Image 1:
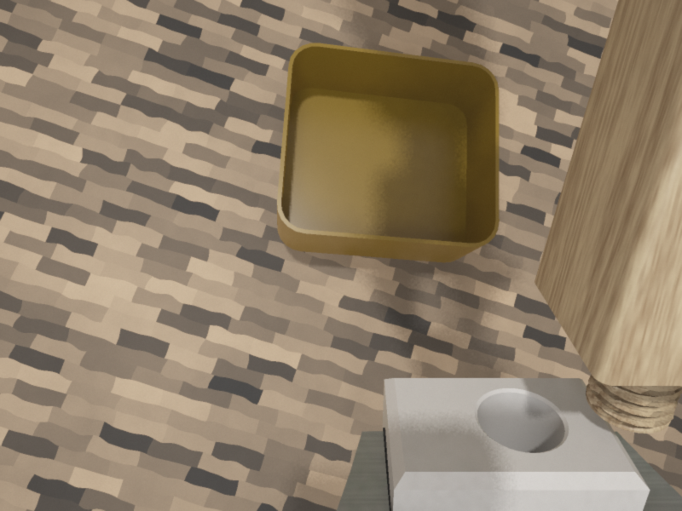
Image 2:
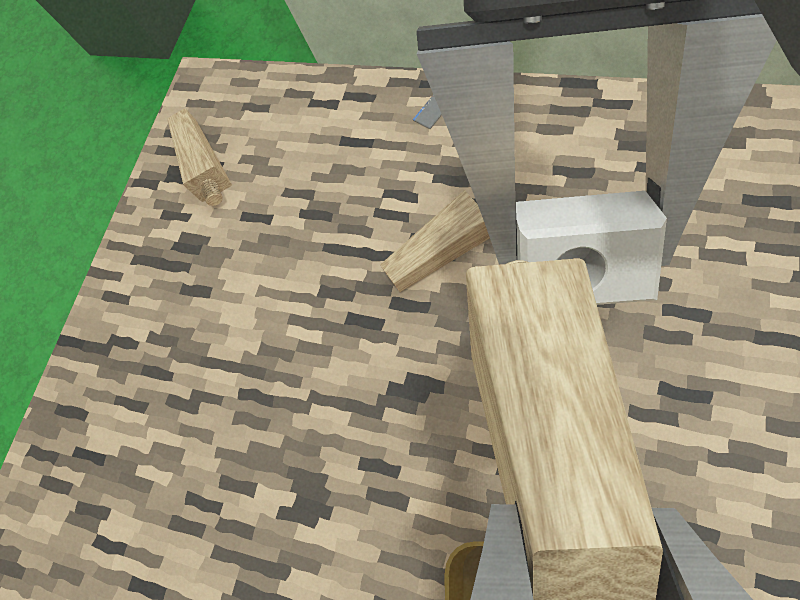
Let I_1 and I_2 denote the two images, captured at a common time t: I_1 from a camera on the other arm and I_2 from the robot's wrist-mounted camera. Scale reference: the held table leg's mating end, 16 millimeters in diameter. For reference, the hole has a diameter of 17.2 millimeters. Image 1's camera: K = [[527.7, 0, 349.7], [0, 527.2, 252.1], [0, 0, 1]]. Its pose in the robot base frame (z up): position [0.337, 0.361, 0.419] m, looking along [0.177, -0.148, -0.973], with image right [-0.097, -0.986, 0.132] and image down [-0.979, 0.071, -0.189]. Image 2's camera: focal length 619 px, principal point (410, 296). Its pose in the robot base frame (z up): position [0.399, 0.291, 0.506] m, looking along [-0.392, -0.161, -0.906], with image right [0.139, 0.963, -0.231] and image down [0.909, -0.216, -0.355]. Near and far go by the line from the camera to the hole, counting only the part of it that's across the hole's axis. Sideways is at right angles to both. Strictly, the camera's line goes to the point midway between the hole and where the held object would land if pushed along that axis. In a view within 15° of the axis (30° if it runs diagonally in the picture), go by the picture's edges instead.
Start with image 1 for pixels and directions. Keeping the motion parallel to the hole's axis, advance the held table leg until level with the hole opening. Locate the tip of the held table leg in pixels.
(622, 420)
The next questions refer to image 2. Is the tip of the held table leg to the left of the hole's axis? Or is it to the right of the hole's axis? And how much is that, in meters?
left, 0.019 m
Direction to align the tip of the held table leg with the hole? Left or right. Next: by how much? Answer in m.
right, 0.019 m
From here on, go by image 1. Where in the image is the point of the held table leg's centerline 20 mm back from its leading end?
(652, 322)
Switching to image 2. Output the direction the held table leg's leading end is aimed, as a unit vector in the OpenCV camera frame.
[0.03, -0.51, 0.86]
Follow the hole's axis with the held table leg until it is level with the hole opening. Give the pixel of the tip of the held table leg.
(516, 275)
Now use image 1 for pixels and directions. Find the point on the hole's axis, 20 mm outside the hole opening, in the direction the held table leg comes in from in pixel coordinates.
(535, 336)
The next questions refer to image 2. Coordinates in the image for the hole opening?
(579, 271)
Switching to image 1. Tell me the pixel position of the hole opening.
(520, 418)
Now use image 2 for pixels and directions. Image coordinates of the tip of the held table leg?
(517, 280)
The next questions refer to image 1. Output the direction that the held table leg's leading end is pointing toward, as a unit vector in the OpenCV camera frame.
[0.00, 0.89, 0.45]
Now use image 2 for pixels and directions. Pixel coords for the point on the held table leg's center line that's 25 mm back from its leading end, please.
(528, 322)
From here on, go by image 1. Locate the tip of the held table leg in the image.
(626, 405)
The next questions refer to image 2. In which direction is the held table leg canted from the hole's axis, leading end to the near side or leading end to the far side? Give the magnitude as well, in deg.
far side, 1°
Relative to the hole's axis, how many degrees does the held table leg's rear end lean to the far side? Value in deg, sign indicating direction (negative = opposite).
-1
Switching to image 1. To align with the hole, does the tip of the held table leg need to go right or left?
left
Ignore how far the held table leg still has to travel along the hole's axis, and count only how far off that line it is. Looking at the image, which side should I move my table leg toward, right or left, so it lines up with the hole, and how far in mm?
Left, 18 mm
